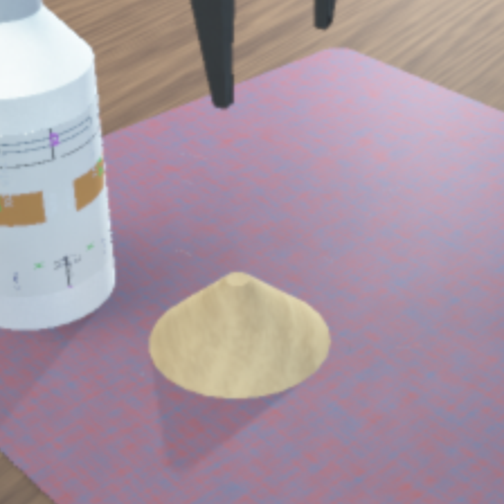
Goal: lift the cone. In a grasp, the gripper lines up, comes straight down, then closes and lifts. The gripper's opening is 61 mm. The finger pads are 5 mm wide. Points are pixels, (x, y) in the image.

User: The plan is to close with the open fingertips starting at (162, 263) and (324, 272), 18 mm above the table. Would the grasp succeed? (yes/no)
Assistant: no
